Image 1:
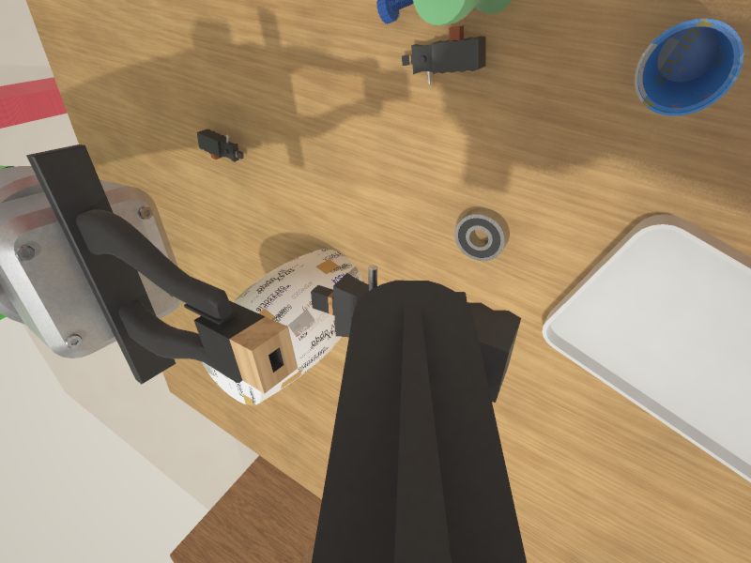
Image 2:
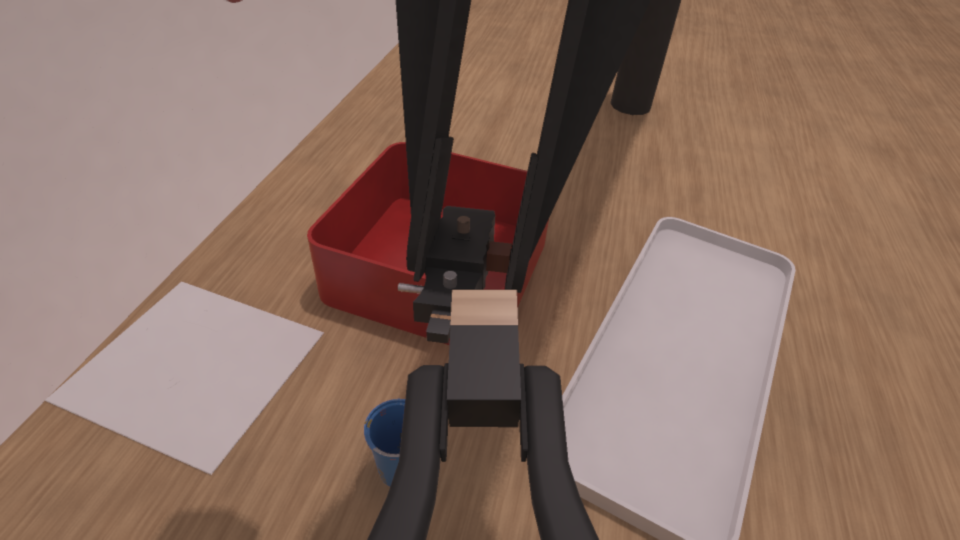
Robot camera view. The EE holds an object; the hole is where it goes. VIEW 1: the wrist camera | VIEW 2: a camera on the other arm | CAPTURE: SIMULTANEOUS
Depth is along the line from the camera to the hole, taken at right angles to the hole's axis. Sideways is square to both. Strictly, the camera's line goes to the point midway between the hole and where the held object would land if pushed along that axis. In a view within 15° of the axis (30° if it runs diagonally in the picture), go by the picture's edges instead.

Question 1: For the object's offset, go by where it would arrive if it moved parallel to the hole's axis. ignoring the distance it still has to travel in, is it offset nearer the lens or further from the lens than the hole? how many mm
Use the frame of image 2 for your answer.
further from the lens, 14.5 mm
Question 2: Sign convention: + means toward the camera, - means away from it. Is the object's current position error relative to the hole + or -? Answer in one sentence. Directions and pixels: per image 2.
The error is -.
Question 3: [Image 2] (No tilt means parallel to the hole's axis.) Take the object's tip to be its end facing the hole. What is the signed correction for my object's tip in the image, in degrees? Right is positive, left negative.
8°
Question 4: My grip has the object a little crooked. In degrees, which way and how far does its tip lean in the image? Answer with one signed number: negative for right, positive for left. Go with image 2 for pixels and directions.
8°
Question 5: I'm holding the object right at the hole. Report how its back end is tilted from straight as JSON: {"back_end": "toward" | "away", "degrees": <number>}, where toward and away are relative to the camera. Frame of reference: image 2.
{"back_end": "away", "degrees": 11}
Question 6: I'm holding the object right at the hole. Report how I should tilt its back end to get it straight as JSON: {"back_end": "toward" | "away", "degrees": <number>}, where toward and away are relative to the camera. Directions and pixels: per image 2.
{"back_end": "toward", "degrees": 11}
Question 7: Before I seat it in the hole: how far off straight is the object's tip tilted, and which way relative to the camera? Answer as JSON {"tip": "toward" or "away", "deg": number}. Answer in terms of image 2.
{"tip": "toward", "deg": 11}
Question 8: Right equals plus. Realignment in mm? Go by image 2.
9.9 mm
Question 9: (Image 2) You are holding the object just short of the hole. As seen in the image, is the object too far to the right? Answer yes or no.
No
